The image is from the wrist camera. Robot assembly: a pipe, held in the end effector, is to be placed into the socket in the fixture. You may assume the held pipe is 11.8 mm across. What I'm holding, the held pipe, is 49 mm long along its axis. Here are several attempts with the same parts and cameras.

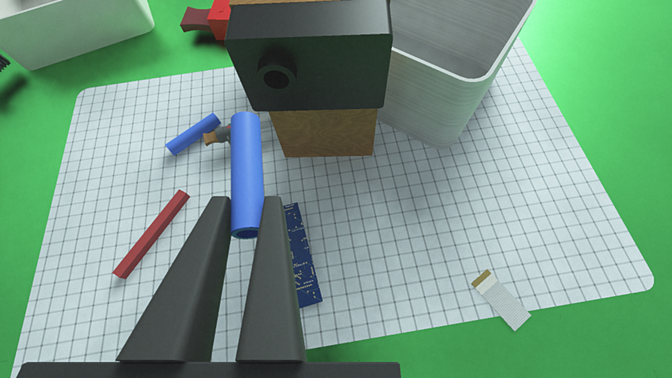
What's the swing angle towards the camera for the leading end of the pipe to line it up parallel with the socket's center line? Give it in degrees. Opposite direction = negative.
+4
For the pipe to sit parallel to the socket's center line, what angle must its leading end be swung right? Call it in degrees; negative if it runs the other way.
+8
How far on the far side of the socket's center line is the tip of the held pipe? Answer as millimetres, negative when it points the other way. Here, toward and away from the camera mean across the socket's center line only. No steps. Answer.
-4.7
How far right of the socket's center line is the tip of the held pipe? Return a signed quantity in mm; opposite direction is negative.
-11.0
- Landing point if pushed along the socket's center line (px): x=253, y=67

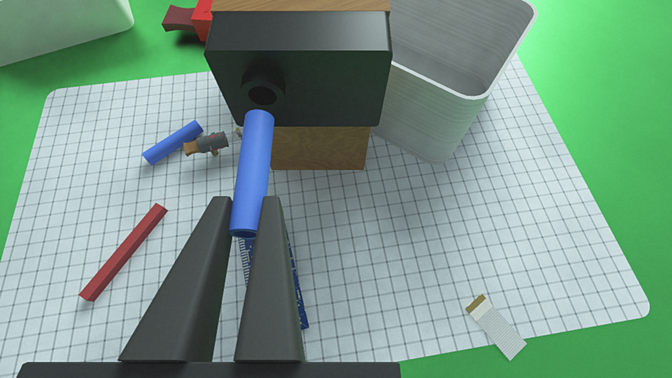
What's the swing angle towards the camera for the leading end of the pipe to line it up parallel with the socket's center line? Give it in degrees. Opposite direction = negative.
0
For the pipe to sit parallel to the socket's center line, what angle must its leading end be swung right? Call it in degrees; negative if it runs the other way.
0
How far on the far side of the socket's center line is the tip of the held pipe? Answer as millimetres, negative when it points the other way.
0.0
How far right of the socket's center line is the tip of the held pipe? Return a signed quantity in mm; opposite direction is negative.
0.0
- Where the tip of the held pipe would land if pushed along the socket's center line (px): x=262, y=96

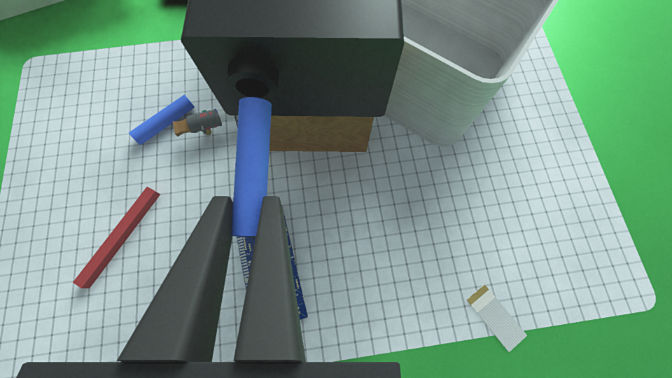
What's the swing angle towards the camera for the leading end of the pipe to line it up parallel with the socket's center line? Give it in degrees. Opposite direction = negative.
-12
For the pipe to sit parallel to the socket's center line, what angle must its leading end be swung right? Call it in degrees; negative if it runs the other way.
+2
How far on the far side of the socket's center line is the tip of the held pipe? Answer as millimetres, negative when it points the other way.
+2.2
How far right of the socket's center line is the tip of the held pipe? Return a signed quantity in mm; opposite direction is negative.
+1.7
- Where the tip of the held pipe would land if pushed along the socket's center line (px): x=256, y=92

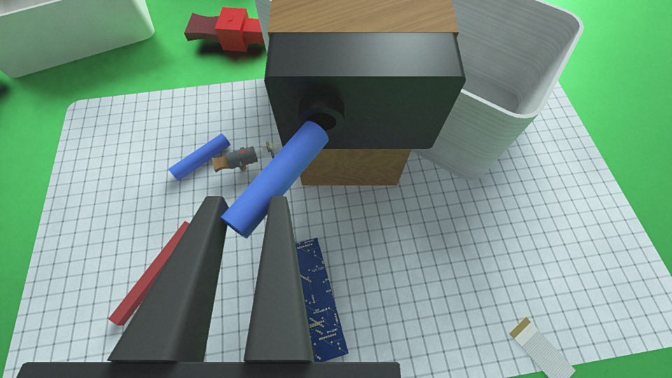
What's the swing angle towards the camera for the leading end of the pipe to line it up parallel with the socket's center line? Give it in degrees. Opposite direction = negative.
-3
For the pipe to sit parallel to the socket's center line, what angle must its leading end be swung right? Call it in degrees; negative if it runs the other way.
-35
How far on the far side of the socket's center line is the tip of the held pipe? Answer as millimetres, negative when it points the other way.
+2.0
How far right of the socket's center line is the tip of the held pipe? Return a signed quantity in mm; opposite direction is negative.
-1.8
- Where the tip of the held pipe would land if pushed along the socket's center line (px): x=316, y=125

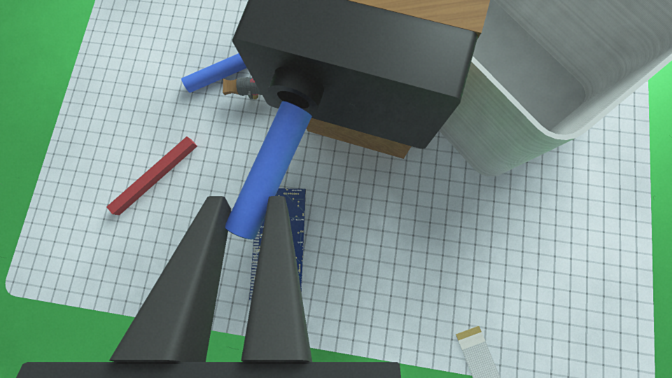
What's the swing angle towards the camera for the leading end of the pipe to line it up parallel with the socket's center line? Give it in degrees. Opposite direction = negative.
-11
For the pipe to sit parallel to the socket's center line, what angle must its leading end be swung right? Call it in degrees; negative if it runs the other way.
-5
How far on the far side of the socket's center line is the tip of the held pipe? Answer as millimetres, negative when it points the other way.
+0.9
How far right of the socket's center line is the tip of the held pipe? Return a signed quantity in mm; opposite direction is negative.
+2.3
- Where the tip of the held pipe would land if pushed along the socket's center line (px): x=299, y=103

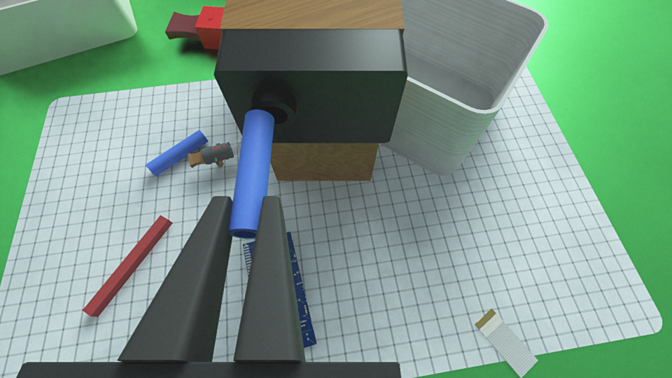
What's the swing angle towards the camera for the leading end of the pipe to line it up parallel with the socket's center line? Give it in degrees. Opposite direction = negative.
0
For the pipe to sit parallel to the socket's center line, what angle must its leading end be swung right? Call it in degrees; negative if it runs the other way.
0
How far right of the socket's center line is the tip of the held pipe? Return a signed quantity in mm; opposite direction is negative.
-5.2
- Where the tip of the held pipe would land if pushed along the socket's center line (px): x=260, y=114

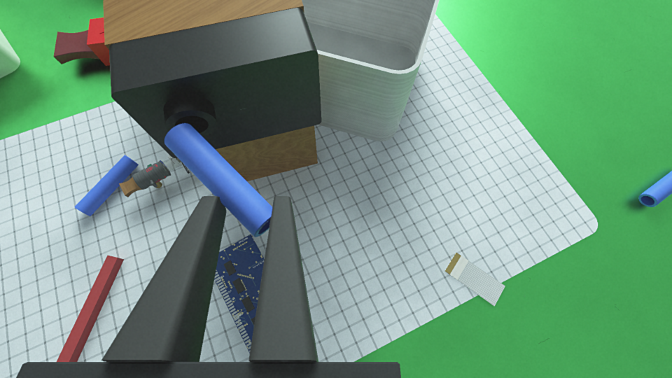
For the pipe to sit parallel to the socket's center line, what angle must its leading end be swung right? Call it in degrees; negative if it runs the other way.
+30
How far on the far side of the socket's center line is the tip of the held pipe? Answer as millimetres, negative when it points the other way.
-0.1
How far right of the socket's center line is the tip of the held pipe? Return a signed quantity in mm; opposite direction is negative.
-5.1
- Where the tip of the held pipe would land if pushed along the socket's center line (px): x=177, y=125

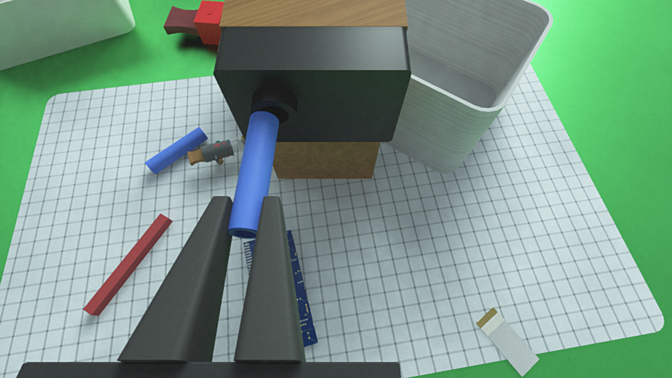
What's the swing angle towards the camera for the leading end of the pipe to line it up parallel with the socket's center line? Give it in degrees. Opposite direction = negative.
+2
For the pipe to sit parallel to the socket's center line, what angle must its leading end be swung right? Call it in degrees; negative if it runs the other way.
-3
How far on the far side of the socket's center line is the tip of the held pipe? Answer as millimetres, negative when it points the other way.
+3.3
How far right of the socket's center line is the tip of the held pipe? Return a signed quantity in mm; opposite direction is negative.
-3.5
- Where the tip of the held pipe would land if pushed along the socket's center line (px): x=264, y=118
